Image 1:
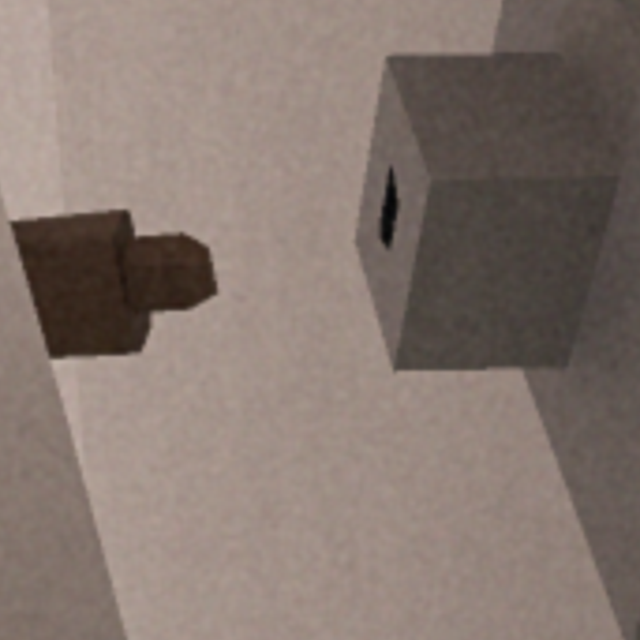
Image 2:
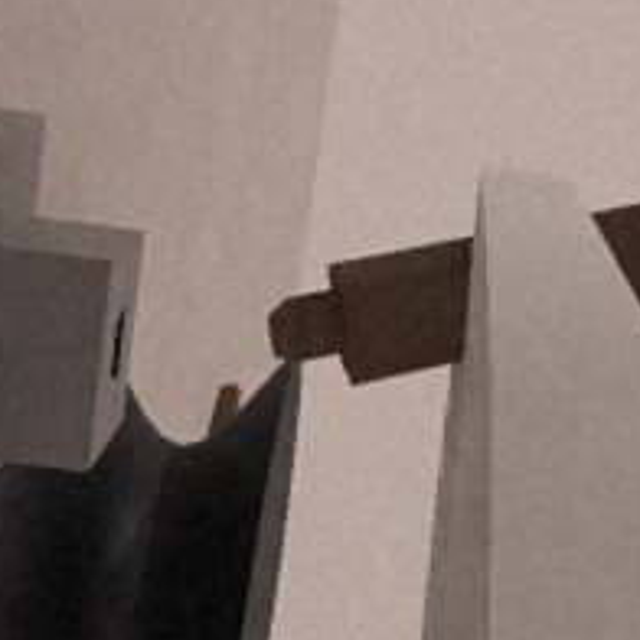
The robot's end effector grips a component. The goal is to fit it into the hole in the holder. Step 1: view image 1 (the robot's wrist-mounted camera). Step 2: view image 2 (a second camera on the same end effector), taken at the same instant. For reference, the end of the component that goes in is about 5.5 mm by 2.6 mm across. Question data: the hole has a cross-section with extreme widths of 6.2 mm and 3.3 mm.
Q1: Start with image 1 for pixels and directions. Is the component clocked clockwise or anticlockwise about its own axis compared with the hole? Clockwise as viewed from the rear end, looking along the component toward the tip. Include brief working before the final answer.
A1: Across its tip, its midline runs from (207, 251) to (216, 298)
Matched to the hole, that would run from (206, 255) to (217, 294)
So it's rolled about 15° anticlockwise
Answer: anticlockwise

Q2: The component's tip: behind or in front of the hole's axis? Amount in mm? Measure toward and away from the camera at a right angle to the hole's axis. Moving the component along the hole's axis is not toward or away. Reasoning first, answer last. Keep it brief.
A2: Image 1: tip at (211, 274), hole at (389, 213)
Image 2: tip at (271, 340), hole at (117, 345)
Let g be the gap along the axis, d the offset away from image 1's camera, and s the offset downward in image 1
s ≈ 3.9 mm
In image 1 it looks 11.6 mm out along the axis: 0.97 g + 0.24 d = 11.6
In image 2 it looks -1.9 mm across the axis (down is positive): -0.82 d - 0.57 s = -1.9
Solving: g = 12.1 mm, d = -0.4 mm
Answer: in front, 0.4 mm

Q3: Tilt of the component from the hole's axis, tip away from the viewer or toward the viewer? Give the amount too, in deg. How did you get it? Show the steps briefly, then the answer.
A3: If it were straight, the component would be seen about 81° from end-on
It's seen about 103° from end-on
Its rear end leans 103 - 81 = 22° away from the viewer, so its tip points toward the viewer
Answer: toward, 22°

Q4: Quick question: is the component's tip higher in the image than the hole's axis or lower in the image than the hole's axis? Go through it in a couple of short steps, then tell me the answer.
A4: Tip at (211, 274), hole at (389, 213)
Gap along the axis ≈ 12.1 mm
Pushed straight in, it lands at (392, 271)
Its miss has a component of 58.2 px toward the bottom of the picture
Scale that way ≈ 14.97 px/mm
Offset = 58.2 / 14.97 = 3.9 mm
Answer: lower
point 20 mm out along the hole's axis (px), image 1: (91, 218)
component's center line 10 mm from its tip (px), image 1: (68, 286)
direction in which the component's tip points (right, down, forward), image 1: [0.93, -0.10, -0.35]
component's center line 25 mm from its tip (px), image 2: (574, 275)
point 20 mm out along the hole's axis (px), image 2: (370, 377)
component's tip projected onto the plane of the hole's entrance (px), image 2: (114, 320)

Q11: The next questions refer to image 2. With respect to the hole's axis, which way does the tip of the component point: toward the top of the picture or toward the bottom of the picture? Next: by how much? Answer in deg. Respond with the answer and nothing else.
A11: down, 20°
